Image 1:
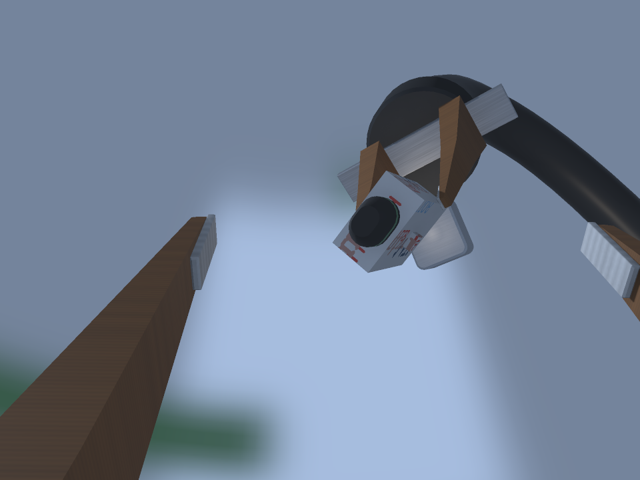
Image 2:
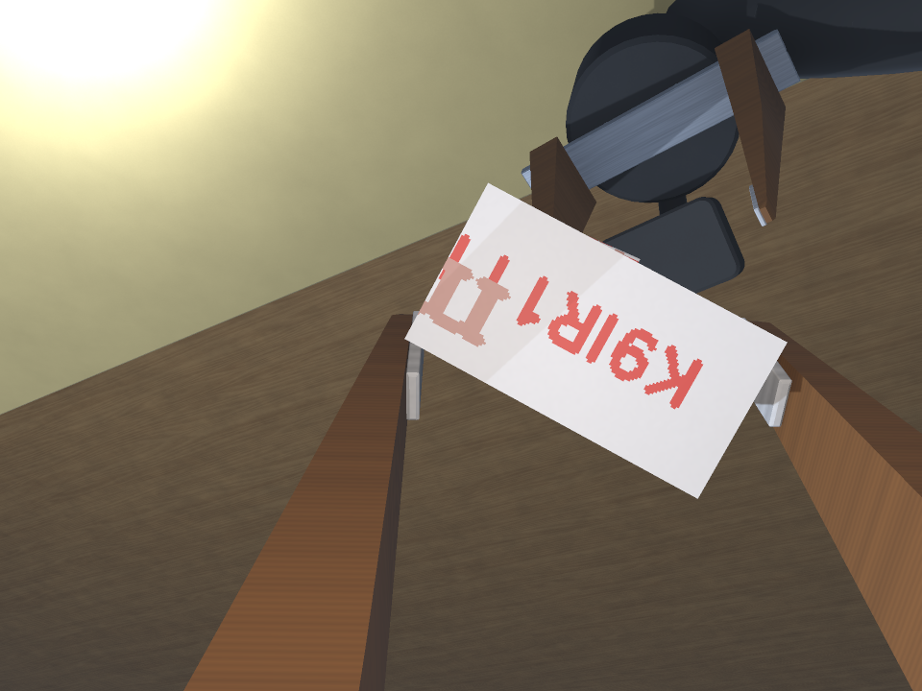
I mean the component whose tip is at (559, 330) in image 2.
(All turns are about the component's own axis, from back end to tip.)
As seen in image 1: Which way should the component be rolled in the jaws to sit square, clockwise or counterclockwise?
Clockwise
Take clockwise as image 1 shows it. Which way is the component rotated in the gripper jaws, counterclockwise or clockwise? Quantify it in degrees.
Counterclockwise, 27°
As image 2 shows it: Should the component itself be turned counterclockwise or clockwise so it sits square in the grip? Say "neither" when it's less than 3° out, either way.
Counterclockwise
